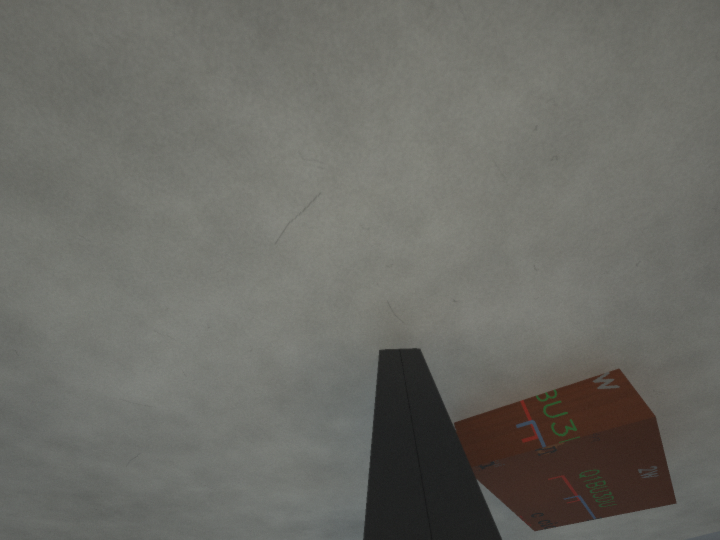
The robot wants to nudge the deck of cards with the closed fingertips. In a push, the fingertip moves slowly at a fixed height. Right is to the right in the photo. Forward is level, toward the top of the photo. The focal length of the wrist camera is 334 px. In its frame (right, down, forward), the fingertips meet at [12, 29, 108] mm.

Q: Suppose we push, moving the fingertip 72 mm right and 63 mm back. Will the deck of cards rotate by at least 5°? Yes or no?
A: No

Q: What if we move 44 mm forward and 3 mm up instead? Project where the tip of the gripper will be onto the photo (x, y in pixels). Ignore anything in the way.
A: [412, 251]

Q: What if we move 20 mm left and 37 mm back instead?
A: [340, 420]
